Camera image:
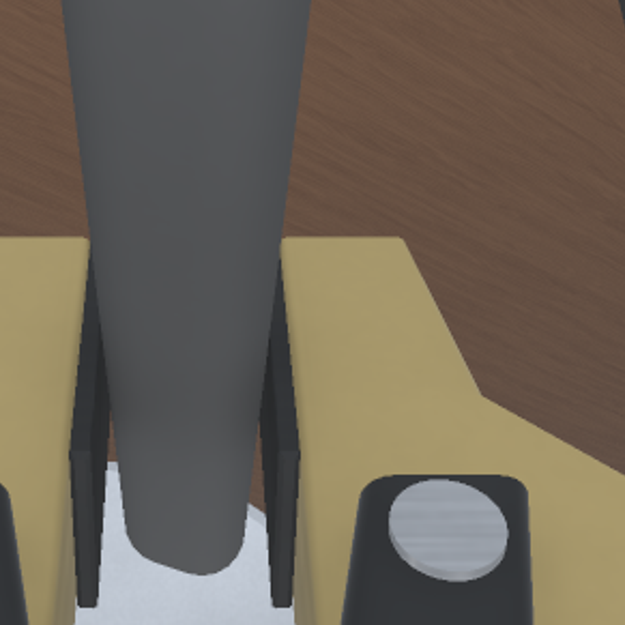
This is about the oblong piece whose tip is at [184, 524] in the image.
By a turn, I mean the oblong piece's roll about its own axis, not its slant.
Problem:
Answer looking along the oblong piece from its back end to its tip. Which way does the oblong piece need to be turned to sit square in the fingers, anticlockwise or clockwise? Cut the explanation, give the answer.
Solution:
Anticlockwise
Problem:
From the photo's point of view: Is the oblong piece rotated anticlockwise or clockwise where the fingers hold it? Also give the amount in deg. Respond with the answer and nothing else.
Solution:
Clockwise, 18 deg
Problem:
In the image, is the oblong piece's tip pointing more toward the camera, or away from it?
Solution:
Away
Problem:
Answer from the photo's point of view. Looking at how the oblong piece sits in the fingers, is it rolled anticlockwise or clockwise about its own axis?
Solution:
Clockwise
